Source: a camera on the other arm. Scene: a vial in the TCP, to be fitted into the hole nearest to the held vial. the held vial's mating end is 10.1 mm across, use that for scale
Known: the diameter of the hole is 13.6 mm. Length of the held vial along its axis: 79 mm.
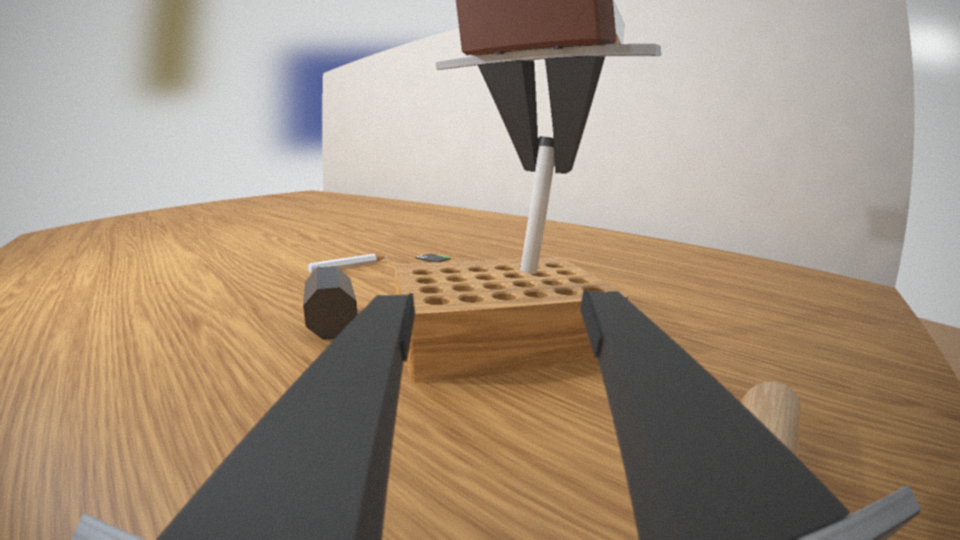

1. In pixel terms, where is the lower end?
(528, 271)
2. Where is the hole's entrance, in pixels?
(524, 283)
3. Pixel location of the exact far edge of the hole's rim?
(524, 280)
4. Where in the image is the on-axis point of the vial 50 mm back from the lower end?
(542, 187)
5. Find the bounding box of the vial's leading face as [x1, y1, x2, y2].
[521, 270, 536, 273]
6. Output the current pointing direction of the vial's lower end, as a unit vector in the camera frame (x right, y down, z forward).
[-0.14, 0.97, 0.21]
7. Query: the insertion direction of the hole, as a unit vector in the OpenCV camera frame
[-0.02, 0.96, 0.26]
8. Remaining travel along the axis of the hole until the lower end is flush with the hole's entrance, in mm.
9 mm
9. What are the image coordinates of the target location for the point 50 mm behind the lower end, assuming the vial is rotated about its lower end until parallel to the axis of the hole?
(532, 186)
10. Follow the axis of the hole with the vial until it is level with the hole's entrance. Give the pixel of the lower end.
(527, 286)
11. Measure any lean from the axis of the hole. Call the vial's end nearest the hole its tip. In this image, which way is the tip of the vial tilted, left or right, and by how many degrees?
Left, 6.4 degrees
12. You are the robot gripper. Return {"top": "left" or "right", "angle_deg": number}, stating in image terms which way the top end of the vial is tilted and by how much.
{"top": "right", "angle_deg": 6.4}
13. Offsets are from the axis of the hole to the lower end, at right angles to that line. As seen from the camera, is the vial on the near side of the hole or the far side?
near
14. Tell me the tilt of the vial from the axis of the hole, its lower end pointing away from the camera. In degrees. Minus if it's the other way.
-4.1
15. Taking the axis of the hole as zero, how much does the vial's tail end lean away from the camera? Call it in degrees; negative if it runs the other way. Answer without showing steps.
4.1
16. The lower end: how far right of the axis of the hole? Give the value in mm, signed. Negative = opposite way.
2
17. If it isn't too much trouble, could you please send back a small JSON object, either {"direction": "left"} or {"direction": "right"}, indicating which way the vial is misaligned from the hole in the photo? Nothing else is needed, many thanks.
{"direction": "right"}
